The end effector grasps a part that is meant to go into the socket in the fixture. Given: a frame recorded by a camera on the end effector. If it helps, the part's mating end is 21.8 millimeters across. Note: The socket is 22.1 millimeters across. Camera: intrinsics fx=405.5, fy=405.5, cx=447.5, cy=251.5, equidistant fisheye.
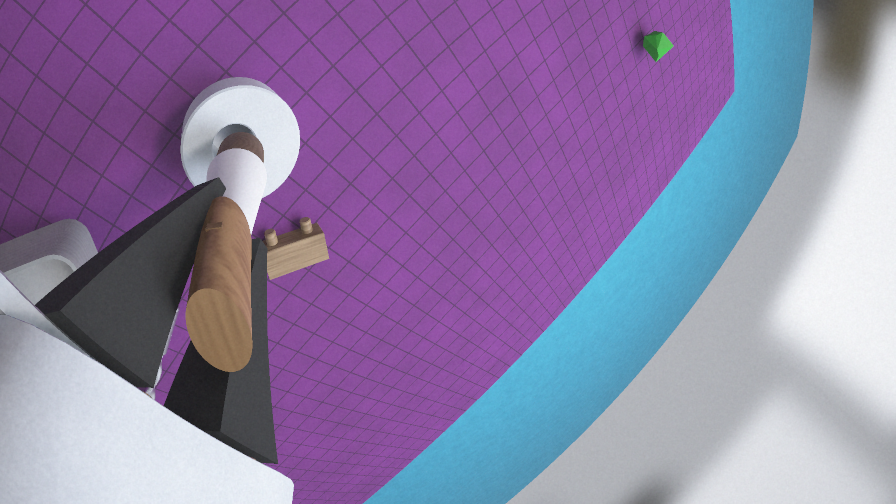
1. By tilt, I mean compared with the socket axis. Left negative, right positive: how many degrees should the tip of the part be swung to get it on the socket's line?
-11°
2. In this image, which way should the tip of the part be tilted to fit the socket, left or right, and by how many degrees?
Left, 11 degrees
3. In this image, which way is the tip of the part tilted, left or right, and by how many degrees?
Right, 11 degrees
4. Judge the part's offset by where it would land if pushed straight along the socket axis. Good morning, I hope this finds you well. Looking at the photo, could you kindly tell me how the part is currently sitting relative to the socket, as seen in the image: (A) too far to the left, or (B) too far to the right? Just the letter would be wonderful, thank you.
B
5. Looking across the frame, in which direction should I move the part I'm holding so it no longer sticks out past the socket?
To the left.
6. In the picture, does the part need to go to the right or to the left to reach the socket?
It needs to go to the left.
